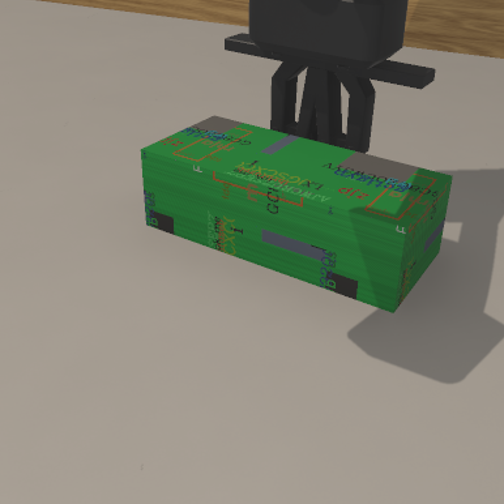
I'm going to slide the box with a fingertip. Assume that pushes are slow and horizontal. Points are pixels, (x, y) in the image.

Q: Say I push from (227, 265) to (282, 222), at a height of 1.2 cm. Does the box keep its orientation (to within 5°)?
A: Yes
